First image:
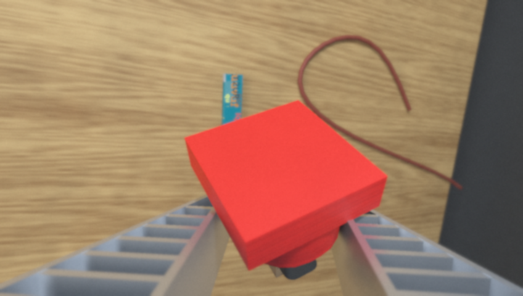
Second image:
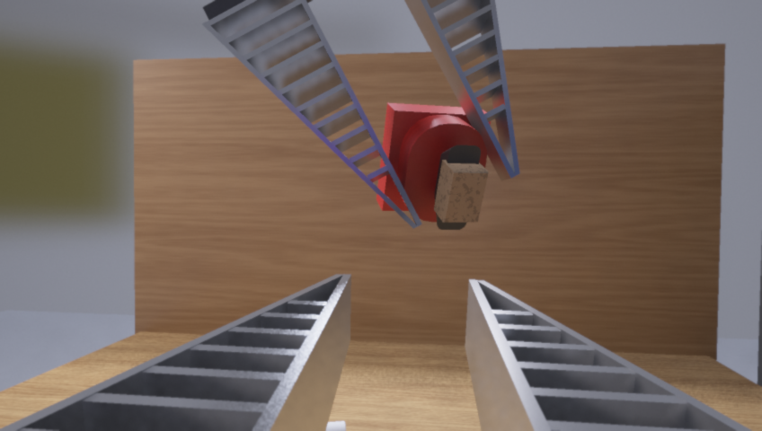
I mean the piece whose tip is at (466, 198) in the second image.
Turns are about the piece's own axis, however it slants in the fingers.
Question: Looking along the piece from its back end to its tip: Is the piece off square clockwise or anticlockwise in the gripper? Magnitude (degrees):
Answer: 32 degrees anticlockwise

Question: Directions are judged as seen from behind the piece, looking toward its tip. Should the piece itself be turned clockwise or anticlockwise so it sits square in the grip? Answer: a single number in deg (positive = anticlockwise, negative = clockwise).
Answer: -32

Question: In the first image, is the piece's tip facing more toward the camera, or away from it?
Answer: away
